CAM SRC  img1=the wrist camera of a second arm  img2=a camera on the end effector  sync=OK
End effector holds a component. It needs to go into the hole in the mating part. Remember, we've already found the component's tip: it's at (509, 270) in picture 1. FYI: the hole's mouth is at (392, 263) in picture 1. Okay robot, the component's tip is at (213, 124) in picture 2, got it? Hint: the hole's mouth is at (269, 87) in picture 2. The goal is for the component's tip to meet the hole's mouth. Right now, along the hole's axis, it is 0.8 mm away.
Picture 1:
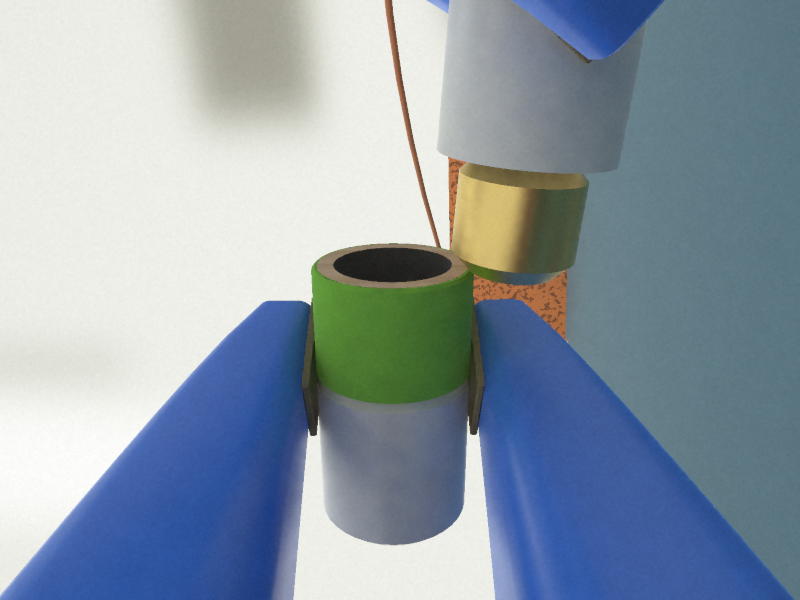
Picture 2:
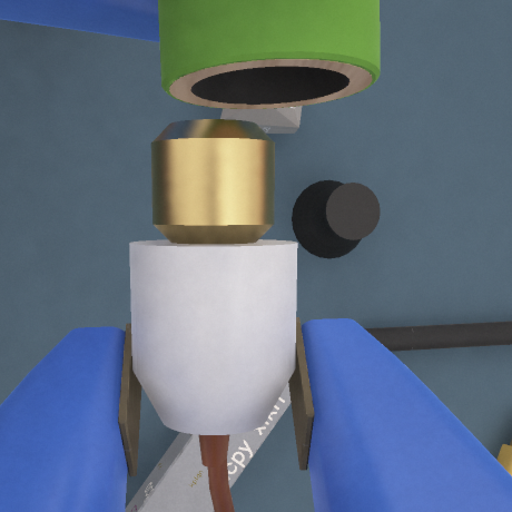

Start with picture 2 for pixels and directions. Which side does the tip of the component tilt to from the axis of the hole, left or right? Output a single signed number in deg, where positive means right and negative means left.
2
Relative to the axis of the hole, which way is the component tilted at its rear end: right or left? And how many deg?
Left, 2°
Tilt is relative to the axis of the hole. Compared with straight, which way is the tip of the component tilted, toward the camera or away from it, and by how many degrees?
Toward the camera, 4°
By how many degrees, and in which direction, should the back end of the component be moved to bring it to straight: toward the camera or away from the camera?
4°, toward the camera
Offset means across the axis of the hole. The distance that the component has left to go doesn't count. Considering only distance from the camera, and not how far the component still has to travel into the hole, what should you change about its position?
Move it closer to the camera
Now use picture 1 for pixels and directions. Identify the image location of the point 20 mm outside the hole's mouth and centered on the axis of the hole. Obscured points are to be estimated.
(391, 105)
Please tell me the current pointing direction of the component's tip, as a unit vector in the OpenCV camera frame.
[-0.06, 0.92, 0.38]
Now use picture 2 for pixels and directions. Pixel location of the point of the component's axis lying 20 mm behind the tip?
(213, 290)
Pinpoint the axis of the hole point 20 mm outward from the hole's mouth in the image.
(274, 288)
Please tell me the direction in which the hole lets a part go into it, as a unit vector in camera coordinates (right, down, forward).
[-0.03, -0.99, -0.11]
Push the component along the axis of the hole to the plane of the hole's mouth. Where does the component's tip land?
(212, 117)
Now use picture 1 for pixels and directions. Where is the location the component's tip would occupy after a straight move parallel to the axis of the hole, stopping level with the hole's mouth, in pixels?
(509, 276)
